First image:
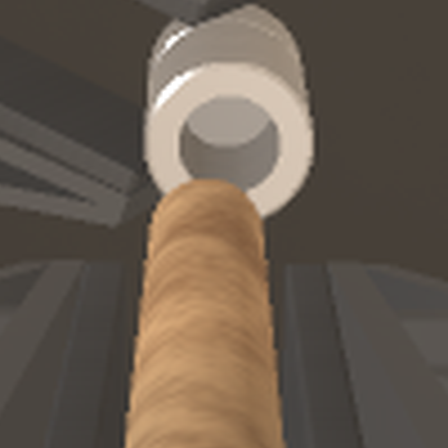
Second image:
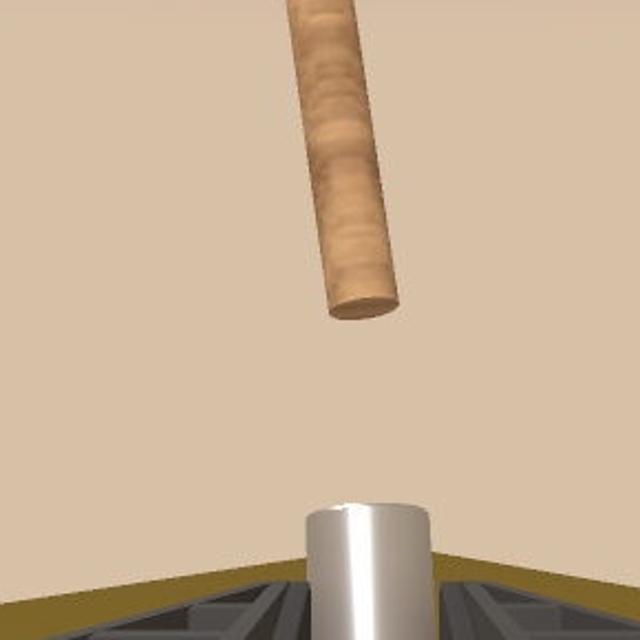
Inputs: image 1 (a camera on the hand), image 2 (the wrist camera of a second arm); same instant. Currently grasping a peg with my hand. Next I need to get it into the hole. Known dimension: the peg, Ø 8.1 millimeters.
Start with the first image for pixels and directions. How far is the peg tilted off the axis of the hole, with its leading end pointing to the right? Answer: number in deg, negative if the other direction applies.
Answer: +0.2
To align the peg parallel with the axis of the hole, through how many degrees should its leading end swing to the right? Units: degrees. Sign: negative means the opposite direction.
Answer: -0.2
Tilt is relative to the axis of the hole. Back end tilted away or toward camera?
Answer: toward
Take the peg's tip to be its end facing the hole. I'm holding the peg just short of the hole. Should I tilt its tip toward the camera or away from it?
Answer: Toward the camera.
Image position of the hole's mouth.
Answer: (229, 145)
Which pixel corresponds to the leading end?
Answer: (206, 233)
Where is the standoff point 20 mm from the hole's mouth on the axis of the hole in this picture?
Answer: (233, 220)
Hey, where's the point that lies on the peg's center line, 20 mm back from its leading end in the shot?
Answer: (205, 299)
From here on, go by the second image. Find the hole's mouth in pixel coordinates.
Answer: (367, 514)
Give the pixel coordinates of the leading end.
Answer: (364, 308)
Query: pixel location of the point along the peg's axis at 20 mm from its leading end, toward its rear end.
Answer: (340, 145)
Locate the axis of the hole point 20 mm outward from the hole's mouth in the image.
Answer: (359, 341)
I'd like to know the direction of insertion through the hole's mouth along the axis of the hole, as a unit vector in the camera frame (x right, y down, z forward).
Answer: [0.04, 0.97, -0.23]
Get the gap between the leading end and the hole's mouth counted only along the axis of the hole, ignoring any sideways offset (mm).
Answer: 23
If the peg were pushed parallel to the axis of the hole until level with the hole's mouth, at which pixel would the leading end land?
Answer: (373, 510)
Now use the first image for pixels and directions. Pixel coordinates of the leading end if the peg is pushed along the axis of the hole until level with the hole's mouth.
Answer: (204, 144)
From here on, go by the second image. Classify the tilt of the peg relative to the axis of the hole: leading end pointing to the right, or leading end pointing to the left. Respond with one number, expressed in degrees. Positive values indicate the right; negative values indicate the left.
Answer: +5.4
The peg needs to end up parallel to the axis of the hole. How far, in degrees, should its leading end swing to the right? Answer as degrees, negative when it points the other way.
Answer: -5.4
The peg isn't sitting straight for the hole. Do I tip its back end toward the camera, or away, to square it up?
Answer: Away
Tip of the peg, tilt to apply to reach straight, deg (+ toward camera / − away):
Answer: 2.6°
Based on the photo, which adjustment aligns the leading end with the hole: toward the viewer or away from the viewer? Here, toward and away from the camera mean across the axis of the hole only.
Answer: away
